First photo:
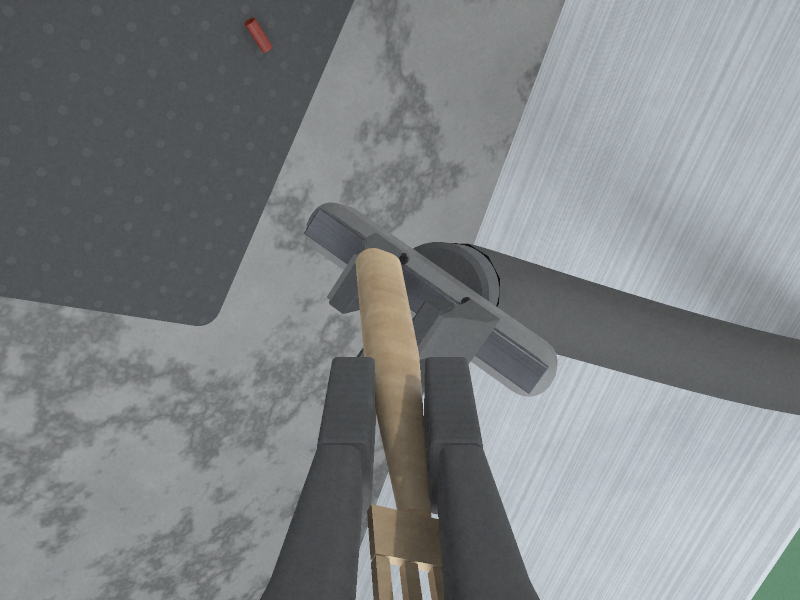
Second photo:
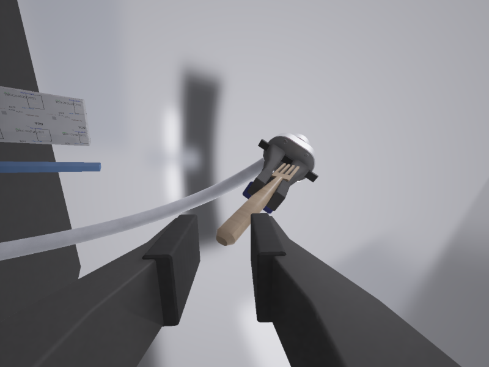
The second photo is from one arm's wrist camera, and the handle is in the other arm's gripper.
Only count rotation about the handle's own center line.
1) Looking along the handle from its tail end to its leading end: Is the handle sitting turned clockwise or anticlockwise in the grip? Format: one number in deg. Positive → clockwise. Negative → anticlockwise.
25.6
